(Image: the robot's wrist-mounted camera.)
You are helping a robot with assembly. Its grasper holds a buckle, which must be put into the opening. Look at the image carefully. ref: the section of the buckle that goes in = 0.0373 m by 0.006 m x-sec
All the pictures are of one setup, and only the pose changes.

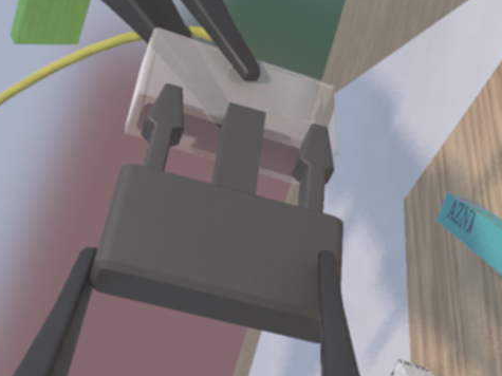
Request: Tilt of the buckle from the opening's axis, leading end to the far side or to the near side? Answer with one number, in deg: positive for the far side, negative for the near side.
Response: -9
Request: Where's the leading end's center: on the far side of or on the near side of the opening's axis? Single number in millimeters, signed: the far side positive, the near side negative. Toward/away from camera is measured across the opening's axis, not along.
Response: -8
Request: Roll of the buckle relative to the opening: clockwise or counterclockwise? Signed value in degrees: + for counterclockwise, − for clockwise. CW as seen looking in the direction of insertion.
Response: 3
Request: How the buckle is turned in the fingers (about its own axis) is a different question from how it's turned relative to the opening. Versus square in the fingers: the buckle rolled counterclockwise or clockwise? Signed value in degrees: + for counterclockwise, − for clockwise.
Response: -17
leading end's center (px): [244, 115]
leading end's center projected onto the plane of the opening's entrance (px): [244, 112]
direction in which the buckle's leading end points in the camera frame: [0.07, -0.67, 0.74]

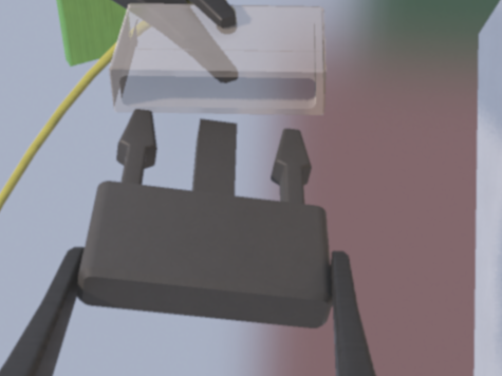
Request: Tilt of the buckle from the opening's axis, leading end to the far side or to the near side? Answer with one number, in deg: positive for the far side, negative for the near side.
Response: 0
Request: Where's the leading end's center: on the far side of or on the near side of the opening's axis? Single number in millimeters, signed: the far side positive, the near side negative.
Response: 7
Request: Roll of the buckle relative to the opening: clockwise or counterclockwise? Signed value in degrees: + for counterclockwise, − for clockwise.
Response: -10
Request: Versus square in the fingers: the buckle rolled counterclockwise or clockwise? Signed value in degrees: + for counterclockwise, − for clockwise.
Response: -10
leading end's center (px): [216, 130]
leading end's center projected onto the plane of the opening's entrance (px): [217, 122]
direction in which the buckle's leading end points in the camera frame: [-0.03, -0.58, 0.81]

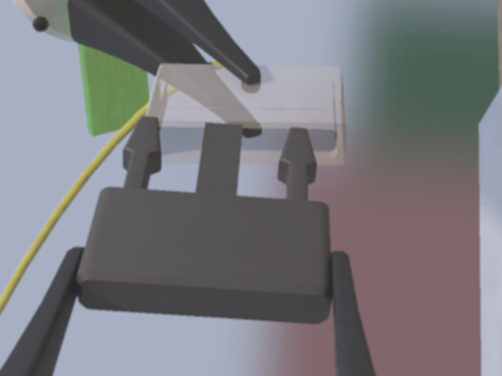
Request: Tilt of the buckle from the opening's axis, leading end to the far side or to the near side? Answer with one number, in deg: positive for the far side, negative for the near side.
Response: -6
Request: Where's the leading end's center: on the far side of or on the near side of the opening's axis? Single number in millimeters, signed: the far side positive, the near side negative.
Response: -7
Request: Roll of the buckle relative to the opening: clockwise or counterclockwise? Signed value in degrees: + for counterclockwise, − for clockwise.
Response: -4
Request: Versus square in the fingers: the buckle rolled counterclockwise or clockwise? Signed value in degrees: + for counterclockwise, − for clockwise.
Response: -4
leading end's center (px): [223, 133]
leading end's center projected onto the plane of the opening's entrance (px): [226, 114]
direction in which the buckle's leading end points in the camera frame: [0.01, -0.56, 0.83]

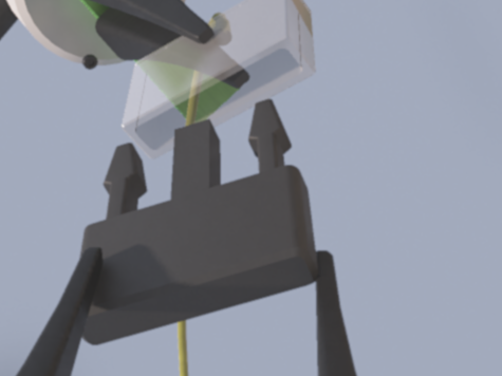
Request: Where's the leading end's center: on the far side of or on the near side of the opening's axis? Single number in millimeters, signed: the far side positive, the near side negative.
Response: 1
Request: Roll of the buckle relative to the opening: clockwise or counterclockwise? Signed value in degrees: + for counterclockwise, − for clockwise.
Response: -14
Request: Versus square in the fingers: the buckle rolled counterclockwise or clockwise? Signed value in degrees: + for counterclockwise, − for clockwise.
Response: 19
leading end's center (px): [197, 133]
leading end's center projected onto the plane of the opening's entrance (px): [200, 104]
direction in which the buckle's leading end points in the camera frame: [-0.07, -0.56, 0.82]

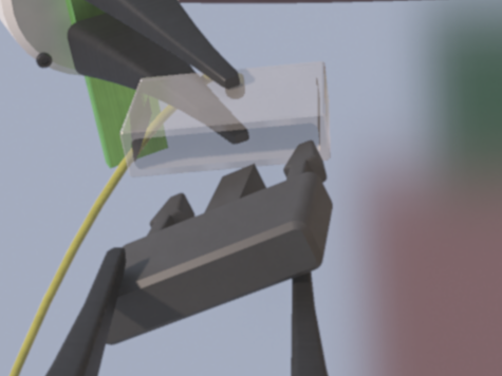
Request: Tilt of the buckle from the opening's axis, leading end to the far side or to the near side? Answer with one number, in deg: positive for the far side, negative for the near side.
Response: 9
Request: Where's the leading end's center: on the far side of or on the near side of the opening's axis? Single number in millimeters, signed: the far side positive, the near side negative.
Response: 6
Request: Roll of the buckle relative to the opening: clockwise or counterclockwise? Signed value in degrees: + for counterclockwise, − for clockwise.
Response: 19
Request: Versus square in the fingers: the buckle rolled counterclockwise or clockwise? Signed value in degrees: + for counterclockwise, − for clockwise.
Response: 26
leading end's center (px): [245, 181]
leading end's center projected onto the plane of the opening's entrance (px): [246, 172]
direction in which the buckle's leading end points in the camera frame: [0.12, -0.27, 0.95]

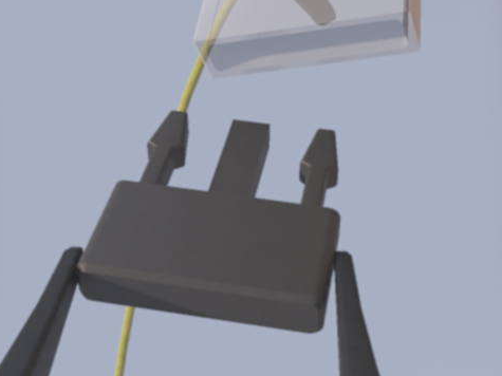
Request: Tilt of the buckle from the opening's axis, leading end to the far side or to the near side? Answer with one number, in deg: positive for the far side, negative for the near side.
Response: 10
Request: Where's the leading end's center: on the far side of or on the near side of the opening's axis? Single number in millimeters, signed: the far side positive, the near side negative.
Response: 19
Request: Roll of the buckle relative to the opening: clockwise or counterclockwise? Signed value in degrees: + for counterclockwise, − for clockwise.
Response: -17
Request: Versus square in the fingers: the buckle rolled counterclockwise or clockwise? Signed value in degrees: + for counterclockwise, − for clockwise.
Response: -1
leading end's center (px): [251, 131]
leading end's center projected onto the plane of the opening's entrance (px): [256, 105]
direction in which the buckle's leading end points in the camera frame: [0.16, -0.58, 0.80]

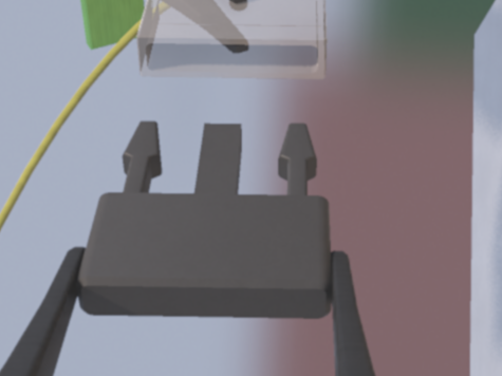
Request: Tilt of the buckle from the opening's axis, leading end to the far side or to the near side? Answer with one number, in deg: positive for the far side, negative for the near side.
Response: 0
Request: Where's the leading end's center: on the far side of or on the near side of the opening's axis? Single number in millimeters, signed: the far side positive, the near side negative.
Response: 0
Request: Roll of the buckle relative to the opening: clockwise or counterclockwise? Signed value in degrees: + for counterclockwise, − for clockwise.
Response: 0
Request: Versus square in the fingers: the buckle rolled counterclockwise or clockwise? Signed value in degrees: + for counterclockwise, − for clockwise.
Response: 0
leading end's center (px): [223, 133]
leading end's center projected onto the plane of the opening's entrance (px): [232, 58]
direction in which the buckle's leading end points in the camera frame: [0.01, -0.56, 0.83]

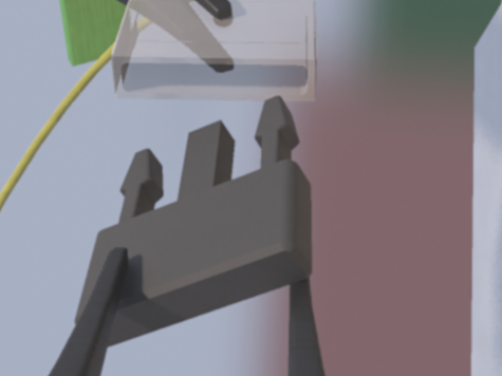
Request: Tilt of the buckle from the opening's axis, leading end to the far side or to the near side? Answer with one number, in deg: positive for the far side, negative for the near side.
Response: 0
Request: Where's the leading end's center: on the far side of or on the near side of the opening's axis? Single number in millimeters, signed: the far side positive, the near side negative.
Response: 6
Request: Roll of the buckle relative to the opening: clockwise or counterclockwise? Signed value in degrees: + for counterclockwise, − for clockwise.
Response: 27
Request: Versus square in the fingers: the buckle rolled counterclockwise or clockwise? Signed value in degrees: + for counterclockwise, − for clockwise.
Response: 27
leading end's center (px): [212, 135]
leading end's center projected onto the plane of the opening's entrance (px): [216, 101]
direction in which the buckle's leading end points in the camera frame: [0.01, -0.55, 0.83]
